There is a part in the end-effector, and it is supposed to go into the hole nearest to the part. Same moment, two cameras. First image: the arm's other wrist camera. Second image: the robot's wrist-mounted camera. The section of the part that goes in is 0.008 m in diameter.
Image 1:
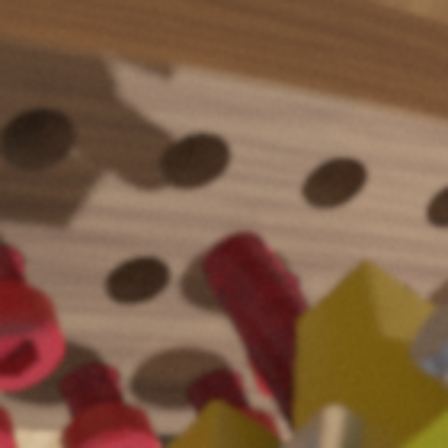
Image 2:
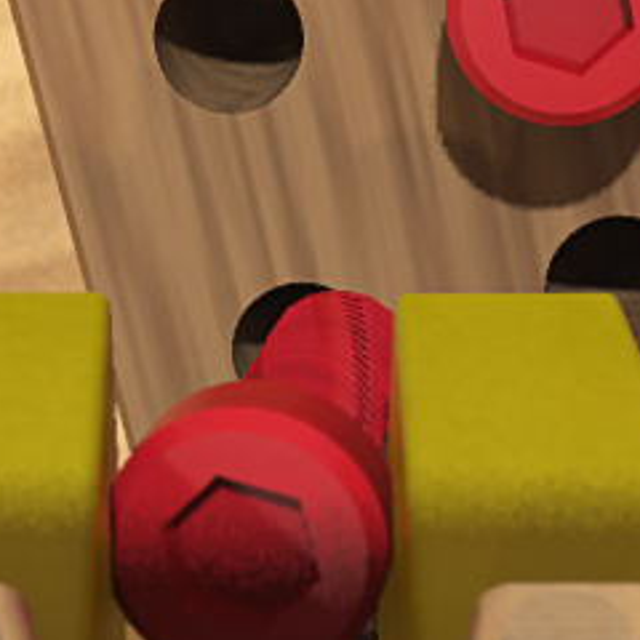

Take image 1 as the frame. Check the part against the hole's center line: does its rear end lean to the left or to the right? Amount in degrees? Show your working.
Tip at [233, 256]
10 mm back along its center line: [269, 317]
If it were straight, that would be at [261, 321]
The difference has a component of 9.3 px to the right
At about 9.63 px/mm, that's 9.3 / 9.63 = 1.0 mm
Its rear end leans asin(1.0 / 10) = 6° that way, so its tip points to the left
So: Right, 6°

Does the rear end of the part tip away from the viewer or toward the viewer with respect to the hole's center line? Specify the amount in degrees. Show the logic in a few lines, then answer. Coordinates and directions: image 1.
If it were straight, the part would be seen about 48° from end-on
It's seen about 48° from end-on
Its rear end leans 48 - 48 = 0°
So: 0°

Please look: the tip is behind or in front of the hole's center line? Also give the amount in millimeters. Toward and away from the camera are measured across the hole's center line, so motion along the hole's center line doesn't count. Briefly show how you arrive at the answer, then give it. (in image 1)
Image 1: tip at [233, 256], hole at [195, 161]
Image 2: tip at [340, 358], hole at [303, 351]
Let g be the gap along the axis, d the offset away from image 1's camera, and s the offset to the right in image 1
s ≈ -0.2 mm
In image 1 it looks 11.2 mm out along the axis: 0.68 g + 0.73 d = 11.2
In image 2 it looks 0.0 mm out along the axis: 0.3 g - 0.85 d - 0.43 s = 0.0
Solving: g = 11.9 mm, d = 4.3 mm
So: Behind, 4.3 mm
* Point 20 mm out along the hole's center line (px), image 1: [246, 283]
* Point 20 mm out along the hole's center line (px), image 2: [281, 464]
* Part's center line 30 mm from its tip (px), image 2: [255, 524]
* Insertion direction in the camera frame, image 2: [0.07, -0.39, 0.92]
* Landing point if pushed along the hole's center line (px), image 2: [349, 298]
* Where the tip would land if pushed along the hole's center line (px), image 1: [204, 187]

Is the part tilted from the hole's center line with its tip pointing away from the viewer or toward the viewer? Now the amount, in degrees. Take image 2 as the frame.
Away, 2°

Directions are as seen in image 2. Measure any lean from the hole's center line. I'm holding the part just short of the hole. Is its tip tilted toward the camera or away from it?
Away from the camera.
